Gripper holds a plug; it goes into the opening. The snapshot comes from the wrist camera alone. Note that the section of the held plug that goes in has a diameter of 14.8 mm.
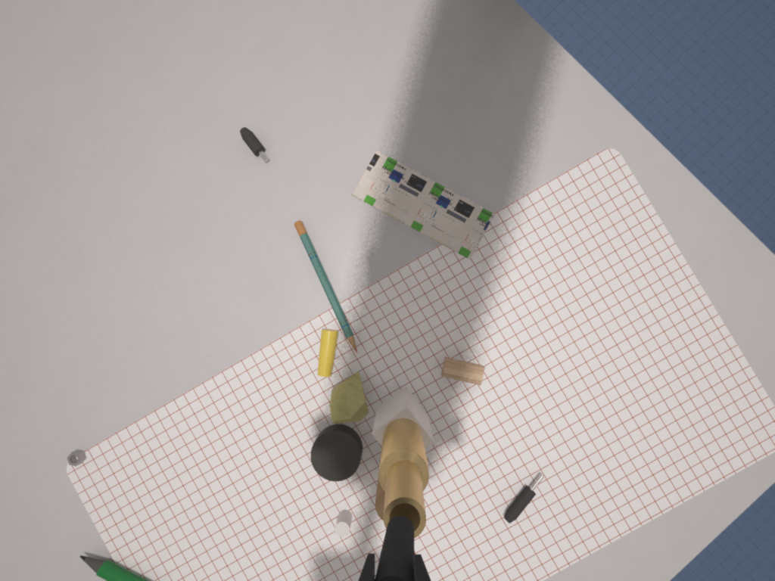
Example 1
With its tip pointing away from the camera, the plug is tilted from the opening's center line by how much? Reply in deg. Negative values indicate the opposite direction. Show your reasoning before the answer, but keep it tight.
Tip at [400, 529]
30 mm back along its center line: [395, 575]
If it were straight, that would be at [400, 577]
The difference has a component of 1.7 px closer to the camera
At about 2.53 px/mm, that's 1.7 / 2.53 = 0.7 mm
Its rear end leans asin(0.7 / 30) = 1° that way, so its tip points farther from the camera
Answer: 1
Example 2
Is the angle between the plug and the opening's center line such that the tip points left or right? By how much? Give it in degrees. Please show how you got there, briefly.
Tip at [400, 529]
30 mm back along its center line: [395, 575]
If it were straight, that would be at [400, 577]
The difference has a component of 5.3 px left
At about 2.5 px/mm, that's 5.3 / 2.5 = 2.1 mm
Its rear end leans asin(2.1 / 30) = 4° that way, so its tip points right
Answer: 4 deg right
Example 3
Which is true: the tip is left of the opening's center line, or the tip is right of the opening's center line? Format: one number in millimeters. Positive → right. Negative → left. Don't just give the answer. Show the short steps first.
Tip at [400, 529], opening at [404, 518]
Gap along the axis ≈ 9.6 mm
Pushed straight in, it lands at [400, 517]
Its miss has a component of 4.3 px left
Scale that way ≈ 1.97 px/mm
Offset = 4.3 / 1.97 = 2.2 mm
Answer: -2.2
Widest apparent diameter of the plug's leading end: 29 px
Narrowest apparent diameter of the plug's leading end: 27 px
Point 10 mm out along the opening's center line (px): [405, 531]
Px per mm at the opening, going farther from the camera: 2.0
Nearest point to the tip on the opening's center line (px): [405, 530]
